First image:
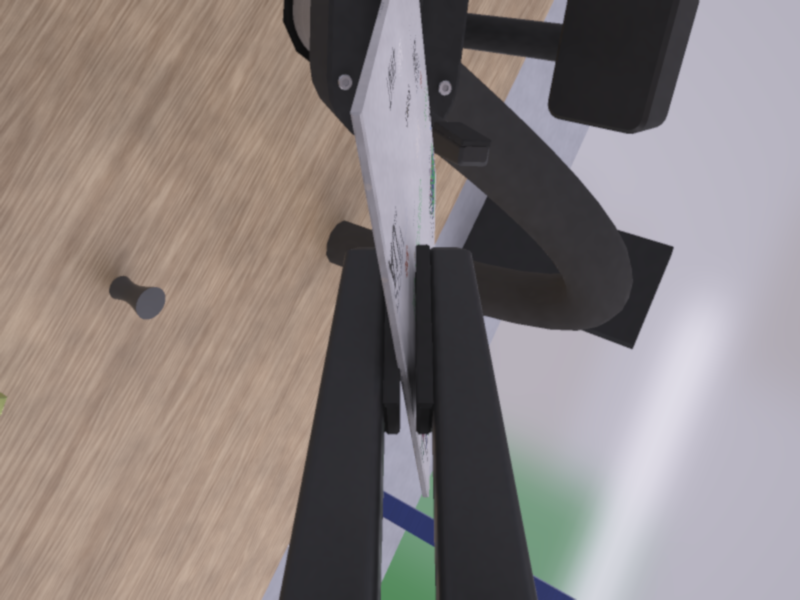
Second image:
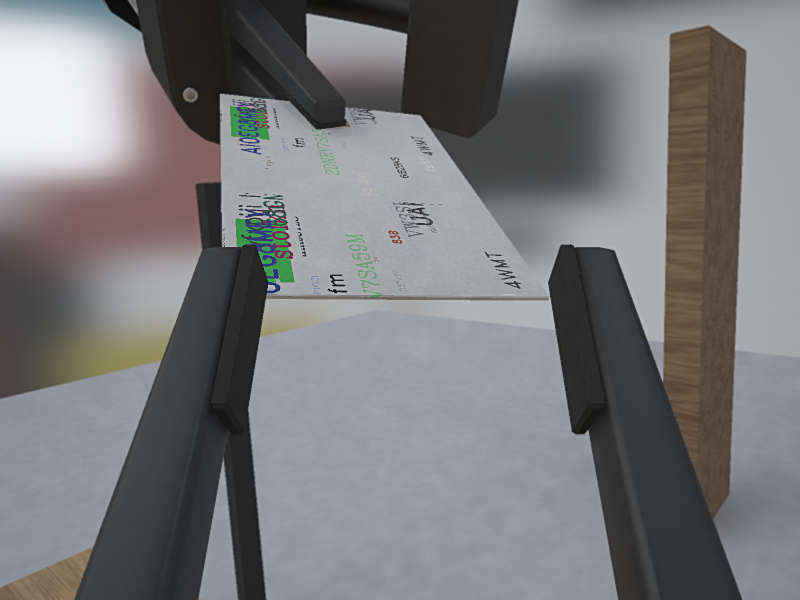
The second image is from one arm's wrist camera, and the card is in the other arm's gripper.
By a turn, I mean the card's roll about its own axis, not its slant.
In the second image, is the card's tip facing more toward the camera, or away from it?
toward
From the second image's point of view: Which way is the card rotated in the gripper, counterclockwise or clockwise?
clockwise
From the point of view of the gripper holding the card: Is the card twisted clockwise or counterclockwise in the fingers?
counterclockwise
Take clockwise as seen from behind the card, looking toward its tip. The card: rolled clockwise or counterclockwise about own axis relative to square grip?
counterclockwise
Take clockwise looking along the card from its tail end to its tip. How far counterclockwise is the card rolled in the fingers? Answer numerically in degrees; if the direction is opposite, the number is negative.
7
